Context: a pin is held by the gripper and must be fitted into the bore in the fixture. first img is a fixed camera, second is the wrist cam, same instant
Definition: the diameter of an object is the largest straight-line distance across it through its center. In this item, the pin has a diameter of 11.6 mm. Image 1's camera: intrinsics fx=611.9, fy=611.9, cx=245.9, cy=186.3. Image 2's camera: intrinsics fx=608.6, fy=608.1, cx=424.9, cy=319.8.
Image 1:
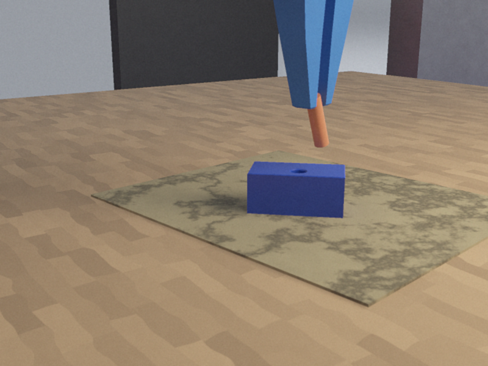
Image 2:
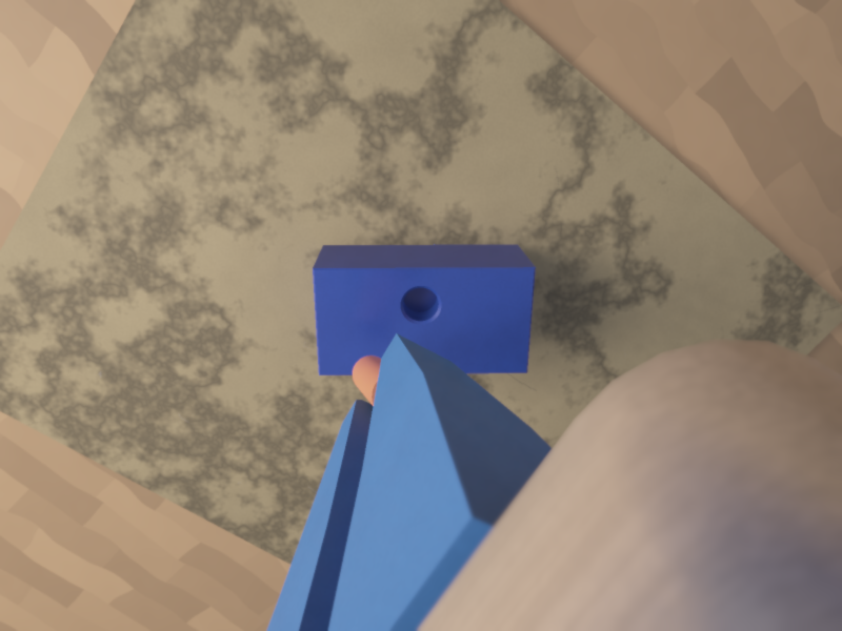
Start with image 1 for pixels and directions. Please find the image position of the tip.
x=321, y=143
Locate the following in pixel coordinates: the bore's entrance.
x=298, y=171
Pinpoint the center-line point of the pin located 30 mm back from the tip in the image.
x=315, y=109
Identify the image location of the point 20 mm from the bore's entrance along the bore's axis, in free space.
x=299, y=145
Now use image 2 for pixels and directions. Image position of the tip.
x=370, y=373
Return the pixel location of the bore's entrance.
x=421, y=305
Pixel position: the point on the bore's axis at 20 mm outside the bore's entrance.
x=423, y=327
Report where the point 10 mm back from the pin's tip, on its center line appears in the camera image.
x=375, y=378
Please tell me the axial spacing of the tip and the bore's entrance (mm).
18.4 mm
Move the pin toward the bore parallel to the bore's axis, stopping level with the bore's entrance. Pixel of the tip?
x=372, y=350
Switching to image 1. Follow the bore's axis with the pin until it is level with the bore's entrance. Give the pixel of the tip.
x=320, y=166
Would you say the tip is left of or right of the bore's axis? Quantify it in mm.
right, 17.2 mm
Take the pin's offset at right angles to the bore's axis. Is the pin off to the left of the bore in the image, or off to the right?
It's off to the right.
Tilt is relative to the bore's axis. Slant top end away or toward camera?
away
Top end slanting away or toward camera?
toward
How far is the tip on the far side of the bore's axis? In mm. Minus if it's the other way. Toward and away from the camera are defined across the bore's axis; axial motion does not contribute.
15.5
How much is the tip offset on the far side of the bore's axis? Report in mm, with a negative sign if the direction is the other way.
15.5
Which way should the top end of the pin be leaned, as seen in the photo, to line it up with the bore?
Right
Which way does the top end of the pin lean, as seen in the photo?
Left
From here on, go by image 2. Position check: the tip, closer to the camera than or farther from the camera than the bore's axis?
farther
